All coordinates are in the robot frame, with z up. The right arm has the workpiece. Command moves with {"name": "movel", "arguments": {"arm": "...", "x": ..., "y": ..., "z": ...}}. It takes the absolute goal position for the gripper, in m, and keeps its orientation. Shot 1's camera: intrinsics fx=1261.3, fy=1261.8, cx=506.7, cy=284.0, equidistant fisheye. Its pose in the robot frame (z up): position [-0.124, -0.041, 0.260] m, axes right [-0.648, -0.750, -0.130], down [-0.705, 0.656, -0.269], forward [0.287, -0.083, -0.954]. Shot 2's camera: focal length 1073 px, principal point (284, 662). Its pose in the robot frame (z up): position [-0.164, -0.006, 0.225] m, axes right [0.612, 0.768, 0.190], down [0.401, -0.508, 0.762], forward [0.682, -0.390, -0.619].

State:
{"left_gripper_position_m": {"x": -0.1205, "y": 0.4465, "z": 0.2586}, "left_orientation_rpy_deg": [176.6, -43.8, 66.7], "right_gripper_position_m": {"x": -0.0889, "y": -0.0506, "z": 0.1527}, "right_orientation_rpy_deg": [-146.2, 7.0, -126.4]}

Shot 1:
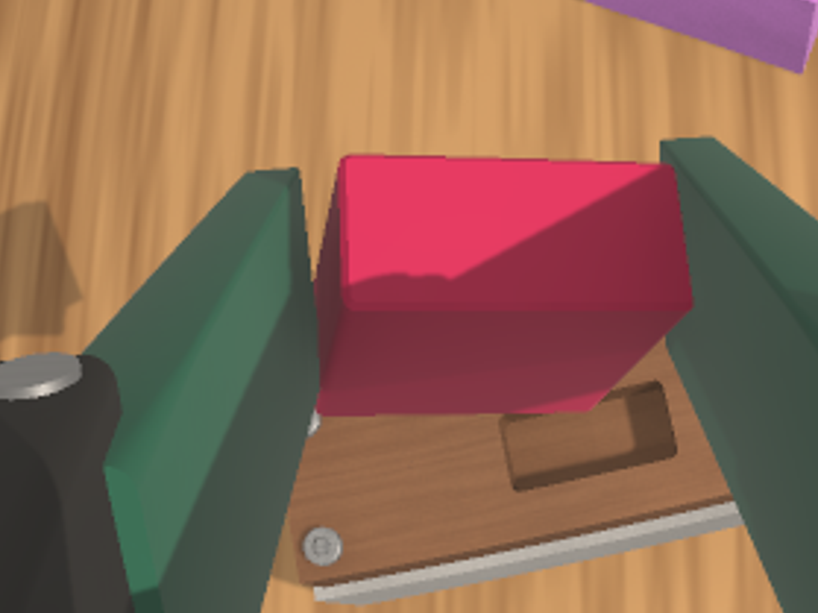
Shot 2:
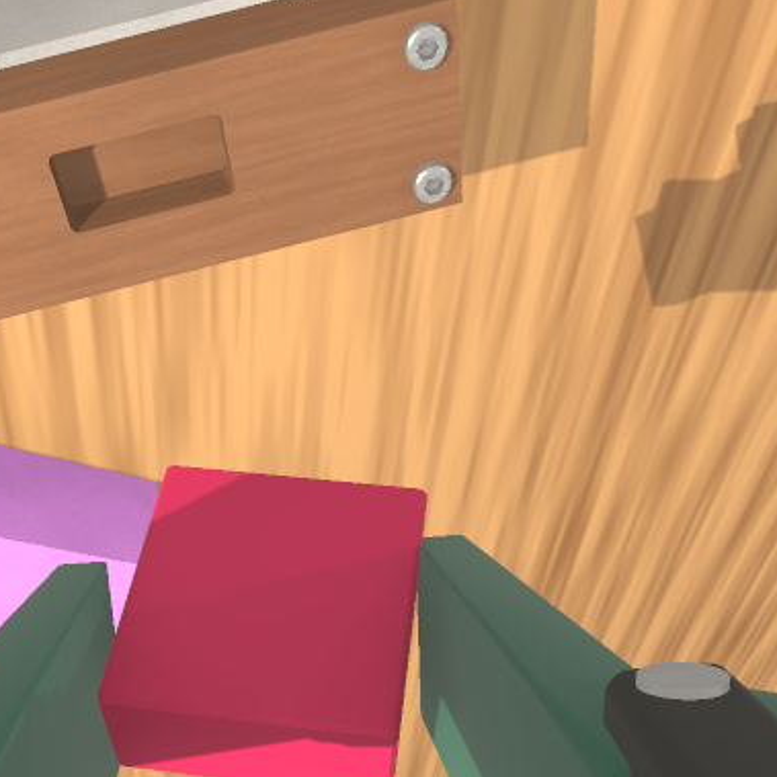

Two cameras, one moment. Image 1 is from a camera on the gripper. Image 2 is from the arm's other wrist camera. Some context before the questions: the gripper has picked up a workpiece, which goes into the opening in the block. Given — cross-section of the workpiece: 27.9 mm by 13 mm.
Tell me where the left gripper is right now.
{"x": -0.1205, "y": 0.4465, "z": 0.2586}
